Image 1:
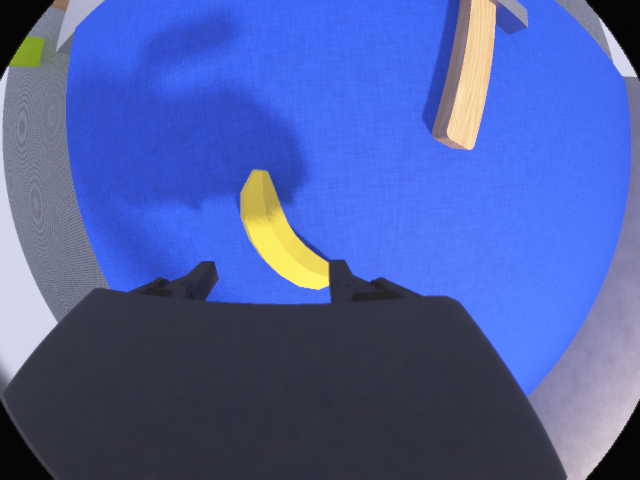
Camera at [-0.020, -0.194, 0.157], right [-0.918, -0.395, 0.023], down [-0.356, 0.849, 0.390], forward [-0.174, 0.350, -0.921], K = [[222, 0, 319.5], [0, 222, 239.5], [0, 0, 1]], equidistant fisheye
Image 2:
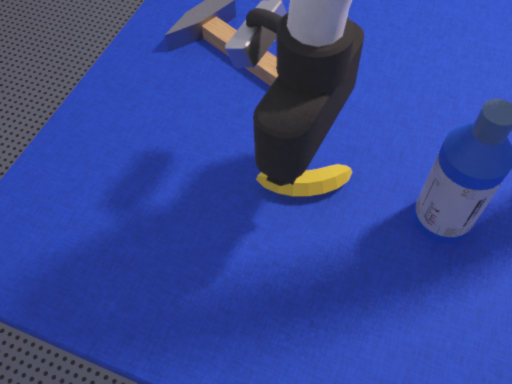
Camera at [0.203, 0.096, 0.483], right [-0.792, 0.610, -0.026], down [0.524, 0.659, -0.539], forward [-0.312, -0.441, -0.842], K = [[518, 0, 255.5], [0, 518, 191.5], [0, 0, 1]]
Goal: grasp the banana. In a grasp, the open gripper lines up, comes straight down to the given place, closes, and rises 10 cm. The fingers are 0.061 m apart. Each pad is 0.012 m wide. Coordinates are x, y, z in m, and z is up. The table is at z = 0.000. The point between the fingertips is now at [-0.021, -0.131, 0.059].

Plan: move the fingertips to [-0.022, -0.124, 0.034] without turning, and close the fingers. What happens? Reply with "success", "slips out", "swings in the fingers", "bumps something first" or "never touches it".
never touches it

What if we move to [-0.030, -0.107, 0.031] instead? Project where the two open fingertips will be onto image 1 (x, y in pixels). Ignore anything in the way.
[237, 281] and [324, 280]

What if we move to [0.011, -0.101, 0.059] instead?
[167, 287] and [253, 291]

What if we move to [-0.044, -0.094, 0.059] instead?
[242, 327] and [338, 328]

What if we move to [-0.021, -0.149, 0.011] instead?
[247, 215] and [335, 212]
